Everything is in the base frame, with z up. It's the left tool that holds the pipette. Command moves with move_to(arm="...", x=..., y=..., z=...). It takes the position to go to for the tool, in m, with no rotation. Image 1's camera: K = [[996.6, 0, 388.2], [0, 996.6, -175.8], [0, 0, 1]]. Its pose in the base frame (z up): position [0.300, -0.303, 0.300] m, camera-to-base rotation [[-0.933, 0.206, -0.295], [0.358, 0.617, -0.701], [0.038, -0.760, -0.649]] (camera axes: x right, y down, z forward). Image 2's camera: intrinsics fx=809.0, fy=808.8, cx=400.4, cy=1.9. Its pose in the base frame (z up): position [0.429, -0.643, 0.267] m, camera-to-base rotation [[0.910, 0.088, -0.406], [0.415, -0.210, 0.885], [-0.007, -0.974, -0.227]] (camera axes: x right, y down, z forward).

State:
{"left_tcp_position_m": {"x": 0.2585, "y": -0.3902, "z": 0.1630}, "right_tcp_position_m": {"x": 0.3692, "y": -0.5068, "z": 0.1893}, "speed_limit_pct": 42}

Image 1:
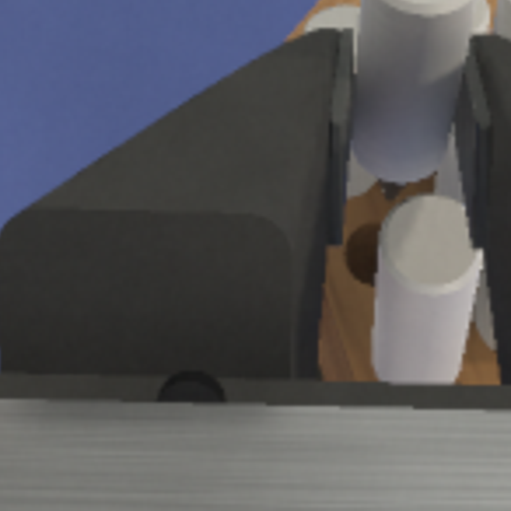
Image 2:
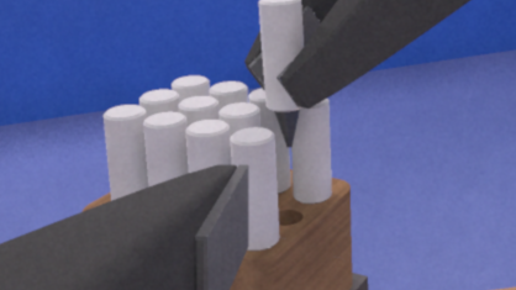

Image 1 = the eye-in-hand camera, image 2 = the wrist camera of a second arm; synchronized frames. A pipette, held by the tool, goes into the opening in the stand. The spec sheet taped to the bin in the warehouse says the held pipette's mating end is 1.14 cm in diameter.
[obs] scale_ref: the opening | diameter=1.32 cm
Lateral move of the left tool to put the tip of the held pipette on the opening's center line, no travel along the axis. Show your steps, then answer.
Now at {"x": 0.2585, "y": -0.3902, "z": 0.1630}
Move by {"x": 0.0000, "y": -0.0041, "z": 0.0000}
x: 0.2585 + 0.0000 = 0.2585
y: -0.3902 - 0.0041 = -0.3943
z: 0.1630 + 0.0000 = 0.1630
Answer: move_to(arm="left", x=0.2585, y=-0.3943, z=0.1630)
